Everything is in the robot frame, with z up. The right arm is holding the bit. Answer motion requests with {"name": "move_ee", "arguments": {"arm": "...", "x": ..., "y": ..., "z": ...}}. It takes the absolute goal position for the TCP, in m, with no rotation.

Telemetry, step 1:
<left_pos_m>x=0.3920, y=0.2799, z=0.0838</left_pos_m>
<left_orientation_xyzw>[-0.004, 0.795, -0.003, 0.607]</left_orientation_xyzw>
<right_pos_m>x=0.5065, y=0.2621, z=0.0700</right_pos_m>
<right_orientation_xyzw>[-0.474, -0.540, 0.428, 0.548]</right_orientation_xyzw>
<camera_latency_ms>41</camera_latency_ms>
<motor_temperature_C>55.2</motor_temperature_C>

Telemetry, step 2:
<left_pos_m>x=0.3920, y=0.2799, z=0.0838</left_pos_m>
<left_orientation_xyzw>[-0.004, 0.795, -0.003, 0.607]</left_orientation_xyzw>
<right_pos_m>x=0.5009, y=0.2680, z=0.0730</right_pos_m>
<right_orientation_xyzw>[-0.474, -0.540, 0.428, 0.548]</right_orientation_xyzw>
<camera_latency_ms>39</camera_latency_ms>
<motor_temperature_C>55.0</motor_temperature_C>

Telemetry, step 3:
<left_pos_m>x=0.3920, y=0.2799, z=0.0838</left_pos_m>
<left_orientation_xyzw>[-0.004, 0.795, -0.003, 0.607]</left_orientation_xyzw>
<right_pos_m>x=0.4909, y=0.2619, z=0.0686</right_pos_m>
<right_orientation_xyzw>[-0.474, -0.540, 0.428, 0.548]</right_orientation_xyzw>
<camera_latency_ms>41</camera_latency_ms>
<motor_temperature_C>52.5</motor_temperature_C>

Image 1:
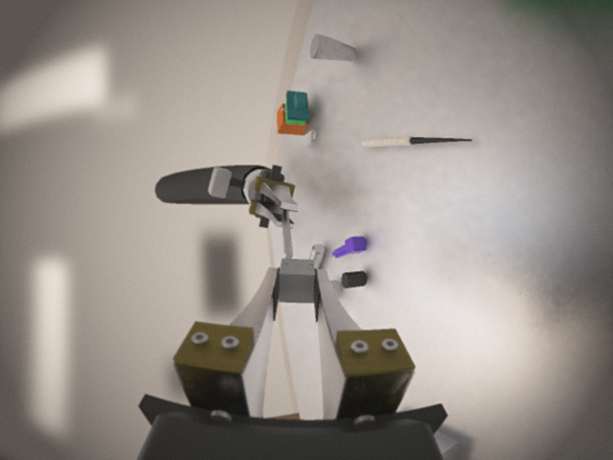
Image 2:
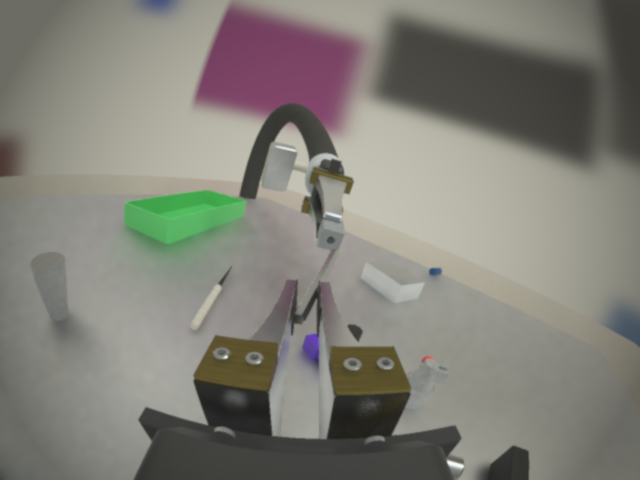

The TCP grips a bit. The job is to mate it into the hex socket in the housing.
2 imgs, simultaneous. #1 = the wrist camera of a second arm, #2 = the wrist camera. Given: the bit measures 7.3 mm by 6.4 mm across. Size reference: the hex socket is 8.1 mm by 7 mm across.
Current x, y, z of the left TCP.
x=0.3920, y=0.2799, z=0.0838
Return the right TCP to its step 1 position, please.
{"name": "move_ee", "arguments": {"arm": "right", "x": 0.5065, "y": 0.2621, "z": 0.0700}}
